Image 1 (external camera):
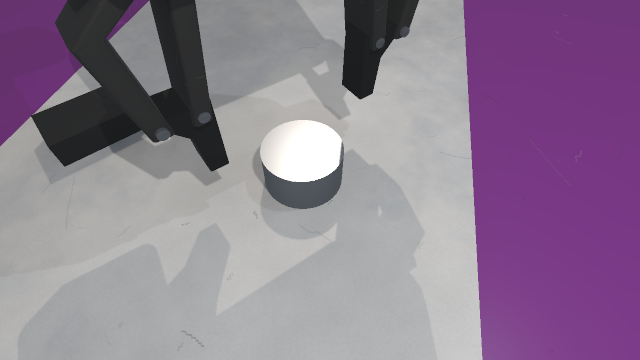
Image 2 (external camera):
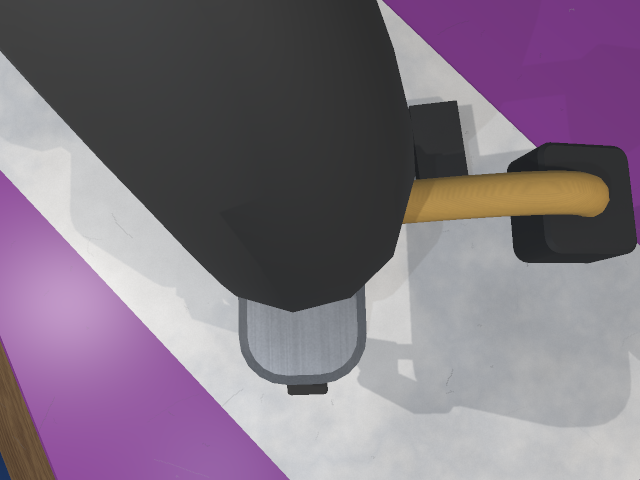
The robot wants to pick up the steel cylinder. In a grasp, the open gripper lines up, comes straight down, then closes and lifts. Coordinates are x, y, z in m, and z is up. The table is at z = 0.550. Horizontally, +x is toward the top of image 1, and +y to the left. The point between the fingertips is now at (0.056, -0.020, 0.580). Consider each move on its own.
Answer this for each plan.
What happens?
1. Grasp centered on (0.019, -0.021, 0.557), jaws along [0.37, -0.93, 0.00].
A finger catches its edge, and pushes it aside.
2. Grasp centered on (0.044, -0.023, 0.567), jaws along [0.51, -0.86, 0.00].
It's held firmly, and lifts cleanly.
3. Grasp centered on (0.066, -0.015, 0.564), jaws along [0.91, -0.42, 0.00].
A finger catches its edge, and pushes it aside.
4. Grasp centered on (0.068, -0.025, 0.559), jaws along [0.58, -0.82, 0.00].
It slips out as the fingers close.
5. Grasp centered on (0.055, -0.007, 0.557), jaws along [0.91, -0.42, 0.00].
It slips out as the fingers close.
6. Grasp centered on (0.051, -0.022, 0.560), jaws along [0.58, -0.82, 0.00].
It's held firmly, and lifts cleanly.
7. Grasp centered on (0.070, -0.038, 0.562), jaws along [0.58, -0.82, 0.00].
A finger hits the steel cylinder on the way in.
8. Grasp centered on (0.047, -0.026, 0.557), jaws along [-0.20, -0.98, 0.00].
It's held firmly, and lifts cleanly.
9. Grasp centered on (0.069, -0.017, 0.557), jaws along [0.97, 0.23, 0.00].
A finger hits the steel cylinder on the way in.
